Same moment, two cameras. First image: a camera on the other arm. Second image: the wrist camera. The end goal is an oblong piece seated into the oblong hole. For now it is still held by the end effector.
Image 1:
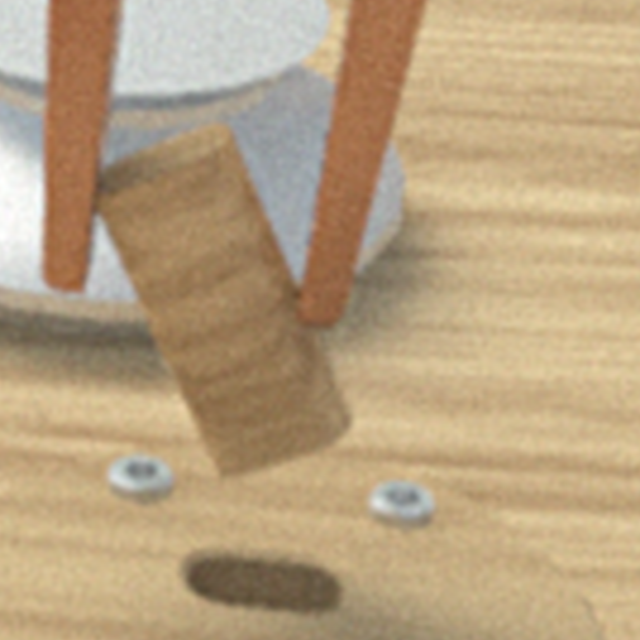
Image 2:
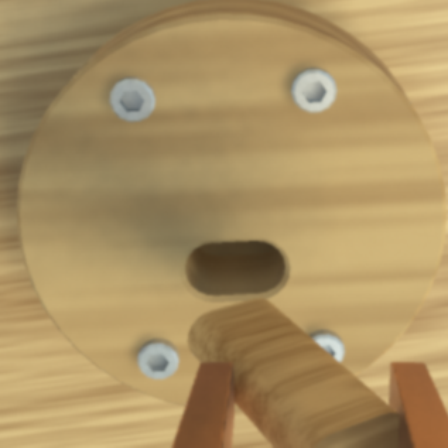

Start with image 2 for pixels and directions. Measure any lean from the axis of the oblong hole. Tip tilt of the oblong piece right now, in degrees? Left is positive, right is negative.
+29°

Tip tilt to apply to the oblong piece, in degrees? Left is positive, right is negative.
-29°

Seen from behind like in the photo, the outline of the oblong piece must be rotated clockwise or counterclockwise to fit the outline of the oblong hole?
counterclockwise

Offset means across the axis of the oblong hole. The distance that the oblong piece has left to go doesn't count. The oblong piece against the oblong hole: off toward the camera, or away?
away

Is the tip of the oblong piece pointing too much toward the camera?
No

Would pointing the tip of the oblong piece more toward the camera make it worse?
No
